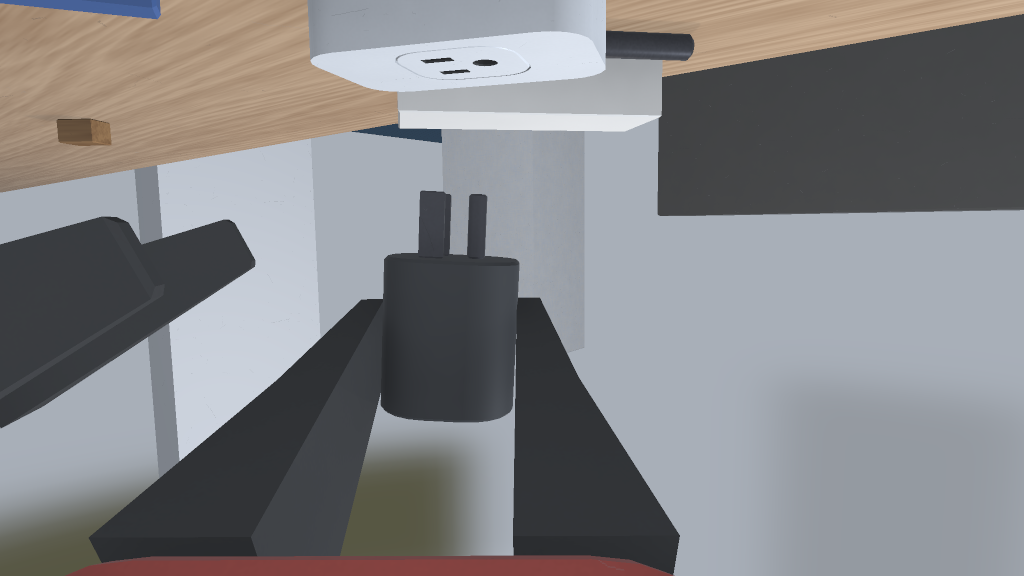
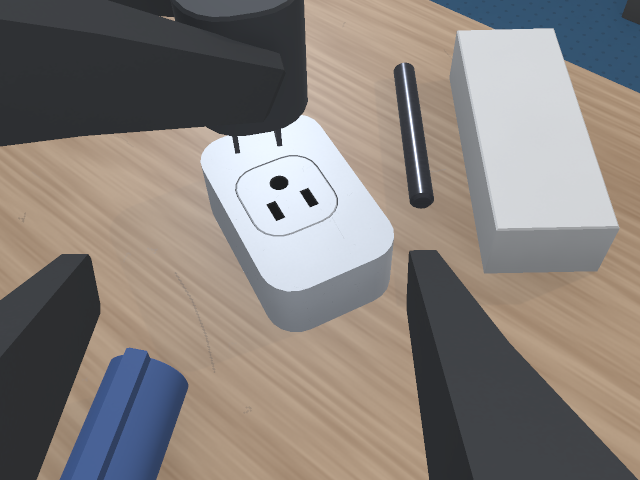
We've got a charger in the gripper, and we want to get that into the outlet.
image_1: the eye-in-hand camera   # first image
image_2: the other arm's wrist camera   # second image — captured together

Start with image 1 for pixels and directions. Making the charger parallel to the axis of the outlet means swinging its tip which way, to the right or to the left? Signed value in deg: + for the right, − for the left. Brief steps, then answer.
Tip at x=456, y=193
50 mm back along its center line: x=449, y=379
If it were straight, that would be at x=460, y=379
The difference has a component of 11.0 px to the left
At about 3.7 px/mm, that's 11.0 / 3.7 = 3.0 mm
Its back end leans asin(3.0 / 50) = 3° that way, so its tip points to the right
Final answer: -3
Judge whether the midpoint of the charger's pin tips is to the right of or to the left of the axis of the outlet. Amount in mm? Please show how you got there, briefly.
Tip at x=456, y=193, outlet at x=464, y=64
Gap along the axis ≈ 34.6 mm
Pushed straight in, it lands at x=452, y=56
Its miss has a component of 11.4 px to the left
Scale that way ≈ 3.82 px/mm
Offset = 11.4 / 3.82 = 3.0 mm
Final answer: left, 3.0 mm
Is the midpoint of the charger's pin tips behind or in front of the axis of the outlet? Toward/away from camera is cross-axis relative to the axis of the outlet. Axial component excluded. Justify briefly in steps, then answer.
Image 1: tip at x=456, y=193, outlet at x=464, y=64
Image 2: tip at x=254, y=130, outlet at x=286, y=194
Let g be the gap along the axis, d the offset away from image 1's camera, and s the offset to the right in image 1
s ≈ -3.0 mm
In image 1 it looks 31.6 mm out along the axis: 0.97 g + 0.24 d = 31.6
In image 2 it looks -7.7 mm across the axis (right is positive): 1.0 d - 0.01 s = -7.7
Solving: g = 34.5 mm, d = -7.7 mm
Final answer: in front
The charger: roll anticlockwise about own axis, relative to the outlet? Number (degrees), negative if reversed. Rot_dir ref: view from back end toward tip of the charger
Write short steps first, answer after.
Across its tip, its midline runs from x=424, y=191 to x=487, y=194
Matched to the outlet, that would run from x=427, y=192 to x=485, y=194
So it's rolled about 15° clockwise
Final answer: -15
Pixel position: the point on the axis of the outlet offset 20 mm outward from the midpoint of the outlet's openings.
x=466, y=140
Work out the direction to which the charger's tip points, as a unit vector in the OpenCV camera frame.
[0.05, -0.99, -0.11]
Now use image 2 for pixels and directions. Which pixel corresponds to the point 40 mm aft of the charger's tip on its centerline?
x=240, y=25
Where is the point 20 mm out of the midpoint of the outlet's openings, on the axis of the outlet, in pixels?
x=282, y=154
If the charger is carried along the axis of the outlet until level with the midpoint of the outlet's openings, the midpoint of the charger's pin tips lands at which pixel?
x=264, y=202
